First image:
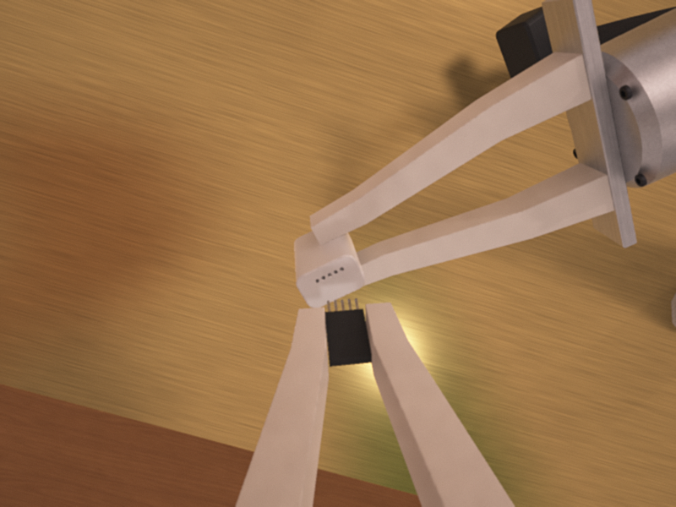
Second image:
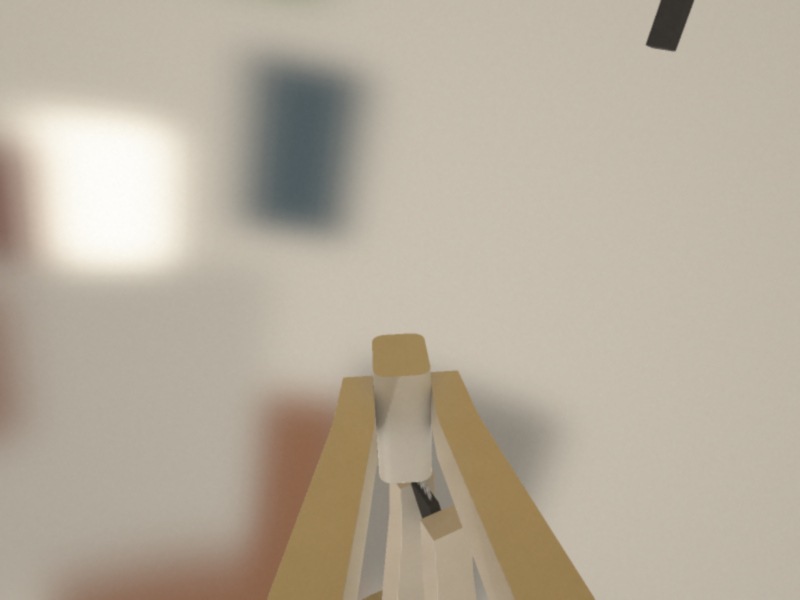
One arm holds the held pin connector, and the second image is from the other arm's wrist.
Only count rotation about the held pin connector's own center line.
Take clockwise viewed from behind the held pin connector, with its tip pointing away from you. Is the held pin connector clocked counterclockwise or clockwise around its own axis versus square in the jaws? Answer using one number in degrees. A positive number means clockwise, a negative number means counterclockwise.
1
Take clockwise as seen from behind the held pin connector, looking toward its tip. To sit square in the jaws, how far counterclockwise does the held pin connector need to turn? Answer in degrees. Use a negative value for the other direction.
1
